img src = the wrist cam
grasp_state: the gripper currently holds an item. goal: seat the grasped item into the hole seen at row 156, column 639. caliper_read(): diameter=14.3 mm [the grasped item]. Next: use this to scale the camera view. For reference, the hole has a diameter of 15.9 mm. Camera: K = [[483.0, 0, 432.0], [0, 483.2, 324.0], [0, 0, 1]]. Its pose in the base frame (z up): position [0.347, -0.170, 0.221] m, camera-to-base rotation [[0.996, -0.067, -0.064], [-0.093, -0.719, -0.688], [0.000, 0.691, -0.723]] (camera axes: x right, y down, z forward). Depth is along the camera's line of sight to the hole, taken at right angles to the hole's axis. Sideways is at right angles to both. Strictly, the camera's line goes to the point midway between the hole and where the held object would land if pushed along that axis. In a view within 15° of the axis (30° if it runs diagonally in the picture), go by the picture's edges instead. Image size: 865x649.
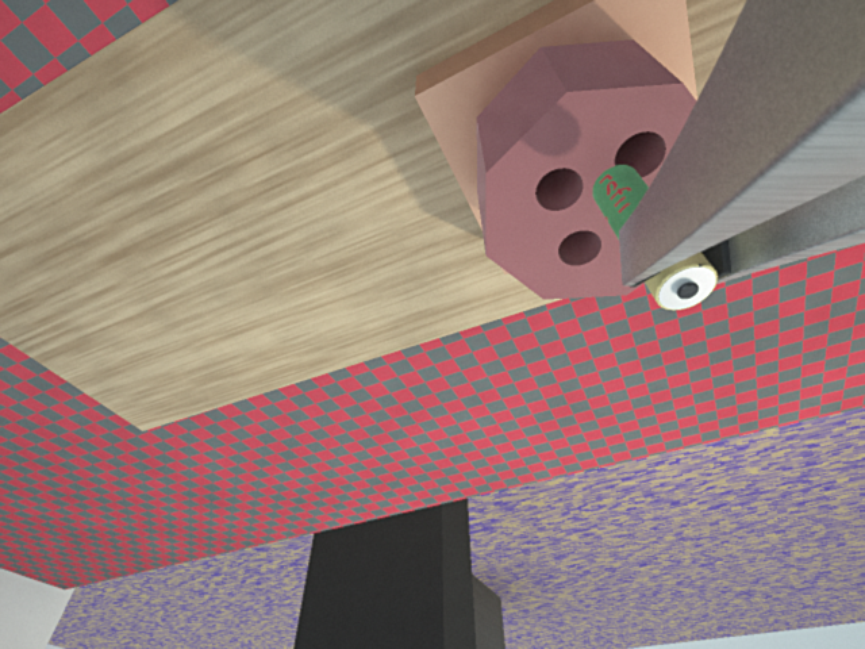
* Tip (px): (614, 185)
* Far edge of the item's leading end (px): (624, 200)
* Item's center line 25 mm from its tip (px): (646, 230)
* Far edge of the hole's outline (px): (650, 173)
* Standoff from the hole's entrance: 10 mm
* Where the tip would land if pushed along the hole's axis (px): (606, 171)
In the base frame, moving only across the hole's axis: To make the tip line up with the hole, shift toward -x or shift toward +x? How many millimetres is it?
10 mm +x
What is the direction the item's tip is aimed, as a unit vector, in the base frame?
[-0.07, 0.02, -1.00]
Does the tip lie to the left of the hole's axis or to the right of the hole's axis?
Left
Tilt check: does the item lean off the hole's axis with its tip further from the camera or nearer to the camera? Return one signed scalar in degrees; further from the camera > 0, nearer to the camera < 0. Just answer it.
-3
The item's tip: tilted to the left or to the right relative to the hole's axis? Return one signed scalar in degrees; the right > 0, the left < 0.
-3
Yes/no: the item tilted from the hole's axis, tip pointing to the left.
Yes
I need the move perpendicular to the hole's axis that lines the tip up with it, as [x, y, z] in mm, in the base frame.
[9.8, 4.3, 0.0]
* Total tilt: 4°
